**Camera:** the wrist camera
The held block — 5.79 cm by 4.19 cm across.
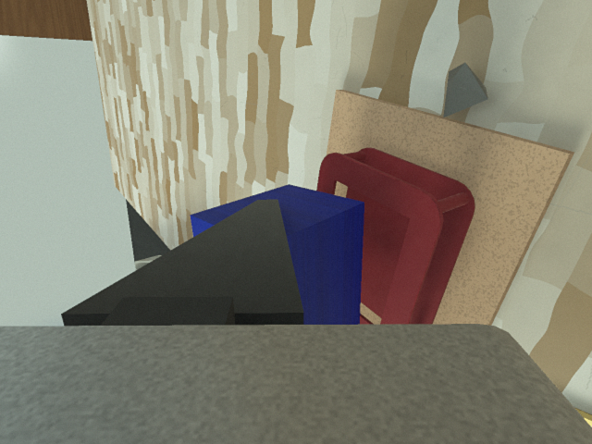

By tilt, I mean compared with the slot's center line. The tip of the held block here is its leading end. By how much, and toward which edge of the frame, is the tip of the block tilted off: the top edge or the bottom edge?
5.9° toward the top edge
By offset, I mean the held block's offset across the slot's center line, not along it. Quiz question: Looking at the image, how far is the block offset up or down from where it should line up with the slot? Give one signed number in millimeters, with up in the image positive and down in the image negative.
+6.3 mm
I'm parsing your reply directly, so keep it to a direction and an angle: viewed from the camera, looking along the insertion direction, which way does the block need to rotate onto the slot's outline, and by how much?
clockwise 10.0°
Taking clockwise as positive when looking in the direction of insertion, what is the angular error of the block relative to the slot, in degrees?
-10.0°
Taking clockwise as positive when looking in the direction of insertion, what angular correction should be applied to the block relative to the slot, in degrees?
10.0°
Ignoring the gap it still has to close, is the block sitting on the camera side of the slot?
No
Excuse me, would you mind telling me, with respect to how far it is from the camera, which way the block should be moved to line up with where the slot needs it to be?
Nearer the camera
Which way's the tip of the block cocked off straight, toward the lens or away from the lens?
Away
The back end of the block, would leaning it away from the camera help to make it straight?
Yes
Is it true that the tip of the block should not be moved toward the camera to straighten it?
No
